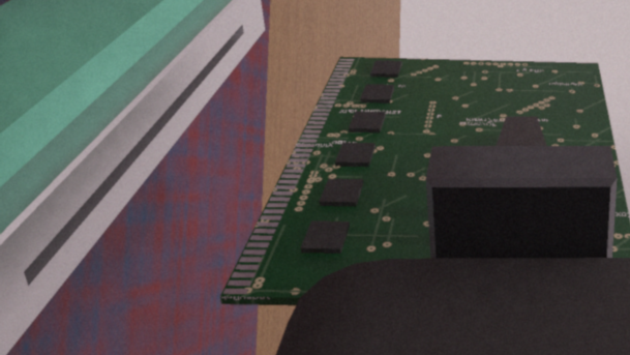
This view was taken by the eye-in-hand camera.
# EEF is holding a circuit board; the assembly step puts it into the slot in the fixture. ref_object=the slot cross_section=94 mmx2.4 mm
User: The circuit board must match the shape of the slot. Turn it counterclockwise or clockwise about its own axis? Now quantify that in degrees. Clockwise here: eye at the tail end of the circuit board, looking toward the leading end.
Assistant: Clockwise, 1°

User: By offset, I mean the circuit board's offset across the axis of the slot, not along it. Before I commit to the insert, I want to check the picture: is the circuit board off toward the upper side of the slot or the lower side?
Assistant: It's off toward the lower side in the picture.

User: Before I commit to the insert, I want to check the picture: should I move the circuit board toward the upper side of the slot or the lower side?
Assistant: Move it toward the upper side in the picture.

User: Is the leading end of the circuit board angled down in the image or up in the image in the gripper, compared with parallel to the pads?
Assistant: Up

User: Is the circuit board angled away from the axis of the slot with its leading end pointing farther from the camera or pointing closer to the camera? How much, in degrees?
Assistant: Closer, 1°

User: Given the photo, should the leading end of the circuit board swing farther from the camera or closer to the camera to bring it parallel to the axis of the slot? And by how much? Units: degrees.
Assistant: Farther, 1°

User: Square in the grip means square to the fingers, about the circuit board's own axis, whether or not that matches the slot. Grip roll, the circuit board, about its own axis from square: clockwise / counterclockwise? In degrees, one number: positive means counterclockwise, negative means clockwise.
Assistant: 0

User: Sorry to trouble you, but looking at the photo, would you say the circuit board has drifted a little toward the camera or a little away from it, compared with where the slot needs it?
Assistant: away

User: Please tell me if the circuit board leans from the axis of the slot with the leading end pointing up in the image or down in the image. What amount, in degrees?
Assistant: Up, 1°

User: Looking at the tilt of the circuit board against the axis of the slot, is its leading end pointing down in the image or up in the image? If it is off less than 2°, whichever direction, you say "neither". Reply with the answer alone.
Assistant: neither
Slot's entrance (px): (165,118)
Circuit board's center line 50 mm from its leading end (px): (534,155)
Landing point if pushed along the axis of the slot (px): (202,150)
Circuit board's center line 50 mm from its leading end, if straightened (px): (535,149)
